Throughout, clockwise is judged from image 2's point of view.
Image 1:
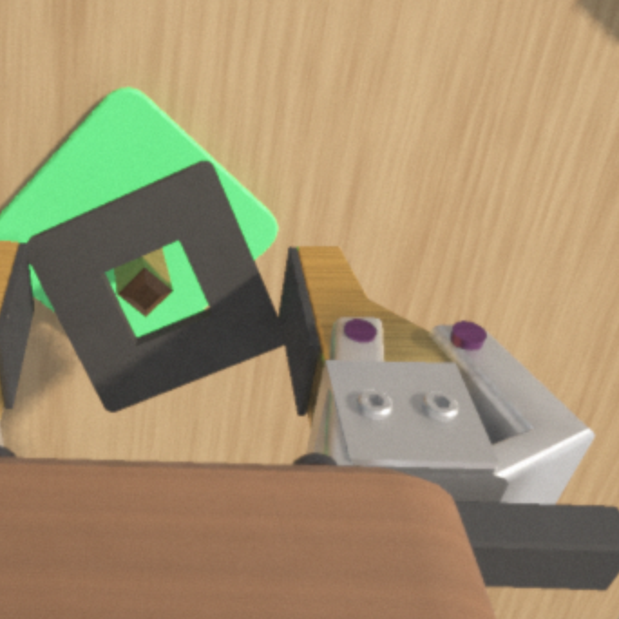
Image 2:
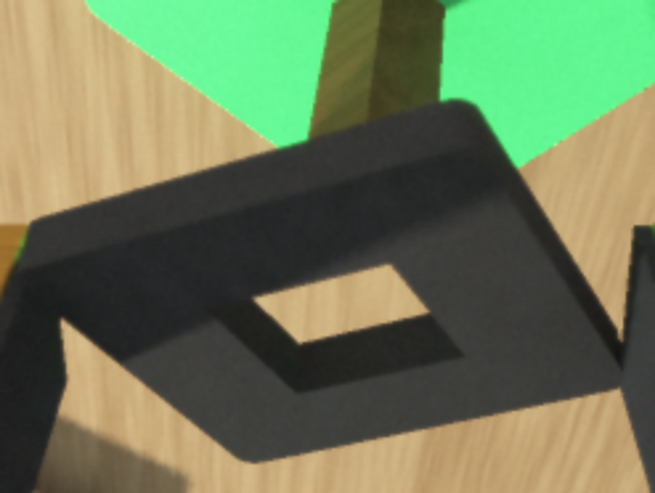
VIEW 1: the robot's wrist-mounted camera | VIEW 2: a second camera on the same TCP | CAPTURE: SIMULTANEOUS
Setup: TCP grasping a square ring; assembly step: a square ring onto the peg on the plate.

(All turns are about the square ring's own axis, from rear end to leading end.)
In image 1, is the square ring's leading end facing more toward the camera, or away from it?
away
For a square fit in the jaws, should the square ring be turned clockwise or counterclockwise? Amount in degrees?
clockwise, 25 degrees
